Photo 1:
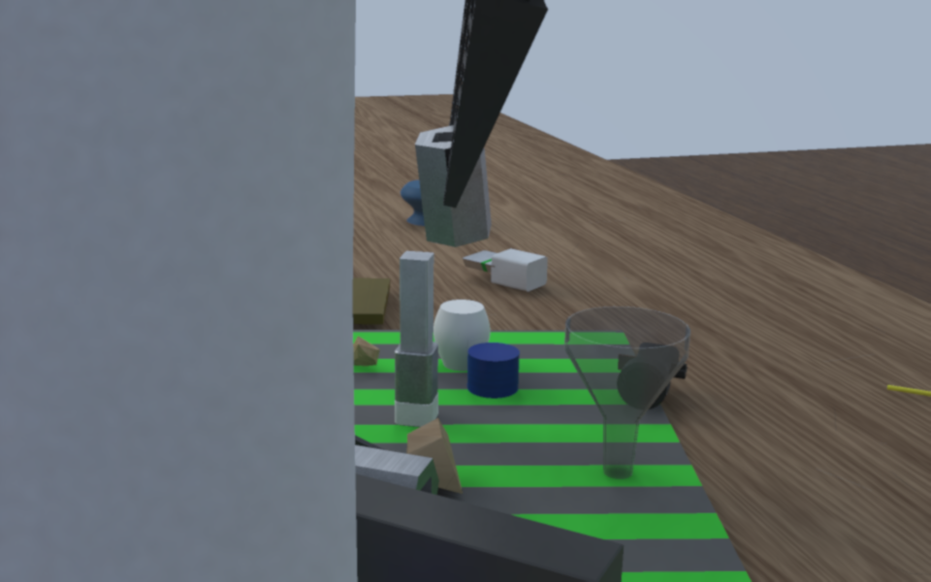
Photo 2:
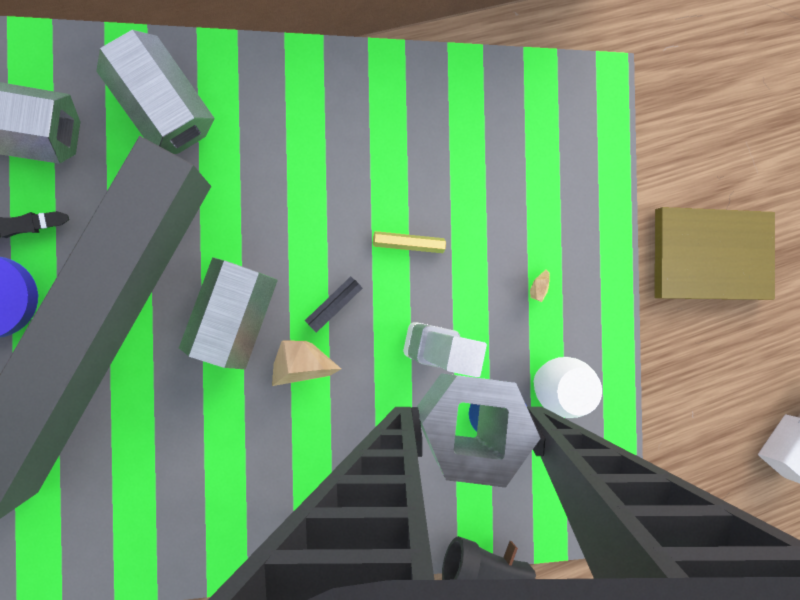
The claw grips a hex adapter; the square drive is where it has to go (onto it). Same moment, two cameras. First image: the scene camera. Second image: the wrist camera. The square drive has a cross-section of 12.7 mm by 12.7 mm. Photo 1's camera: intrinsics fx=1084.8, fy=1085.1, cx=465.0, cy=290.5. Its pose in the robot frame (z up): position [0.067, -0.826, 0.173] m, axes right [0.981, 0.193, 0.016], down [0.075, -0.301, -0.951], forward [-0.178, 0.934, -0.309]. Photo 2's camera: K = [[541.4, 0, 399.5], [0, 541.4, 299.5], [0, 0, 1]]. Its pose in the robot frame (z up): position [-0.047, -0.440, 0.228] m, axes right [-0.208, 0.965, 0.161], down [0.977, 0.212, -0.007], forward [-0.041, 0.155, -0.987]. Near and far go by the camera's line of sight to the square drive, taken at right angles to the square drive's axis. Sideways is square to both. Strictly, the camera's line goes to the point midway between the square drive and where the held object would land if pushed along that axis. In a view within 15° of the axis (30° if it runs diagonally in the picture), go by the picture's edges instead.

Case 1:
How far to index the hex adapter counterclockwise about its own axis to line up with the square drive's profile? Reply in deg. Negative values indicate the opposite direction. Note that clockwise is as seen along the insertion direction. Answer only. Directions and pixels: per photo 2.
-4

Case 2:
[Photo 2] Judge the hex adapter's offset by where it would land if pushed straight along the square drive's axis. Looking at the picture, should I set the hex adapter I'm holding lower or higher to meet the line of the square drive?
higher

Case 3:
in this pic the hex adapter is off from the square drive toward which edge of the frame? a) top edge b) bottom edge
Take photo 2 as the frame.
b

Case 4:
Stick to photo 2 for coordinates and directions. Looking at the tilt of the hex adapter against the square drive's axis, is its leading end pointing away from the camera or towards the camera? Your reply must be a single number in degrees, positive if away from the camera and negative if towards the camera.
10

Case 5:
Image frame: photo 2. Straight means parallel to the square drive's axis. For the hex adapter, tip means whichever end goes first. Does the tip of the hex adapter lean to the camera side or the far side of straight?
It leans to the far side, by 10°.

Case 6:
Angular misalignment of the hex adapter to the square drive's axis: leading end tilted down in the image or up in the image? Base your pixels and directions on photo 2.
Down

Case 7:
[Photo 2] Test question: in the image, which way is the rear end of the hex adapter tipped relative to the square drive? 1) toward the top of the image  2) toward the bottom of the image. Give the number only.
1
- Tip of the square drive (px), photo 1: [416, 255]
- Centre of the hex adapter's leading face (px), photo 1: [459, 233]
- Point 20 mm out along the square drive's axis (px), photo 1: [416, 211]
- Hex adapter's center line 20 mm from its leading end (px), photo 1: [454, 189]
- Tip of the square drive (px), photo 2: [466, 356]
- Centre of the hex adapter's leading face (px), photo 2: [459, 415]
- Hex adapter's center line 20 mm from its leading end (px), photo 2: [467, 421]
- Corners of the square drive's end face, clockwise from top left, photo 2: [453, 336], [486, 343], [479, 377], [446, 370]
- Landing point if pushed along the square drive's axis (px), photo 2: [450, 408]
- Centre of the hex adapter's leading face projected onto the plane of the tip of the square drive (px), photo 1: [459, 260]
